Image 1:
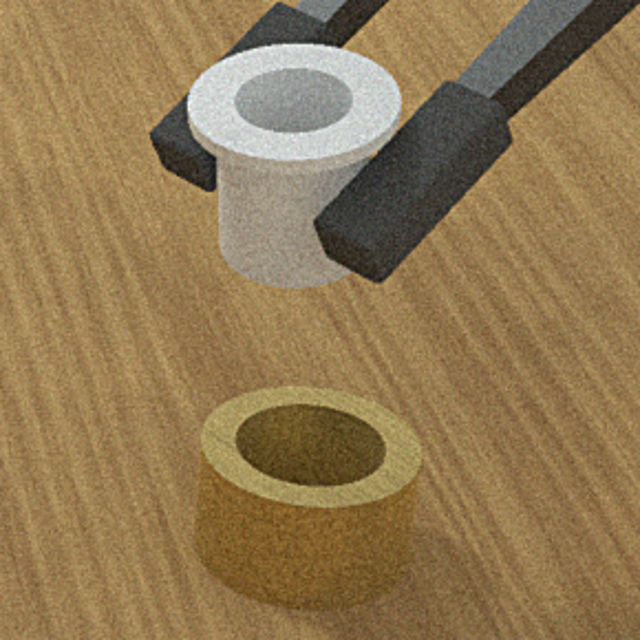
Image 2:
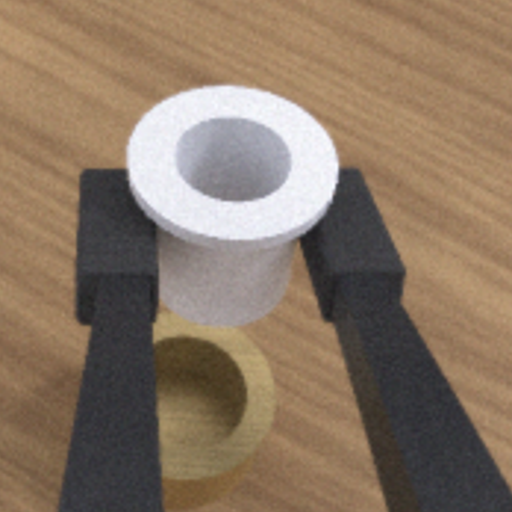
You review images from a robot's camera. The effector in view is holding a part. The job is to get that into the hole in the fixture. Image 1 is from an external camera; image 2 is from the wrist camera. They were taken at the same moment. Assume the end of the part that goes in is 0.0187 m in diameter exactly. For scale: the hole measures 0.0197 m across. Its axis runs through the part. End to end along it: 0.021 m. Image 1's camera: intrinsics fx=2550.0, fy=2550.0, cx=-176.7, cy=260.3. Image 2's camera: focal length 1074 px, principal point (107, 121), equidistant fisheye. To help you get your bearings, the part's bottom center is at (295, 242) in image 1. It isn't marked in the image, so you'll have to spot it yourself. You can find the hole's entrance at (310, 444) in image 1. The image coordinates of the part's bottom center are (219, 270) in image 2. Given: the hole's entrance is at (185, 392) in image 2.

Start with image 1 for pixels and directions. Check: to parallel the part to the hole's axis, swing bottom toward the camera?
Yes

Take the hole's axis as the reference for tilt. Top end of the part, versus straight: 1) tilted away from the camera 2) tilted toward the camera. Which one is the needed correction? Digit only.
1

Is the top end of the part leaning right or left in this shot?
Left.

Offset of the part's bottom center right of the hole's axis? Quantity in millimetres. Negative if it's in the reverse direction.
-4.2

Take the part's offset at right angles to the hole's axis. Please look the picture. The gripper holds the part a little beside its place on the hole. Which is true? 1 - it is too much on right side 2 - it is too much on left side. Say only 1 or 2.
2

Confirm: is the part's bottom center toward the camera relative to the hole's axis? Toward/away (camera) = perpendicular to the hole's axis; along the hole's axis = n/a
Yes

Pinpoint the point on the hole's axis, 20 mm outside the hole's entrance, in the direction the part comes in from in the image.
(322, 314)

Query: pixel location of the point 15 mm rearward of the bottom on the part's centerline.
(294, 144)

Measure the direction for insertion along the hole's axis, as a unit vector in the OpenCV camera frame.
[0.02, 0.87, 0.49]

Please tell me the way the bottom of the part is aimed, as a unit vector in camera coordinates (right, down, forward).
[0.12, 0.80, 0.59]

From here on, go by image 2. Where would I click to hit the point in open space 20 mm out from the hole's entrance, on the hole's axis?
(198, 337)

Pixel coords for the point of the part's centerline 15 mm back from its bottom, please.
(228, 194)

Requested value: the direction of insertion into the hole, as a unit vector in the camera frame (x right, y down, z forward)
[-0.03, 0.60, 0.80]

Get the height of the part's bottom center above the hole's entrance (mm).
31.4

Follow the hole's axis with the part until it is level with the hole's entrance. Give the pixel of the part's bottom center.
(195, 366)

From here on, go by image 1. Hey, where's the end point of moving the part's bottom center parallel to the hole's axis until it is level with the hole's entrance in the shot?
(277, 450)
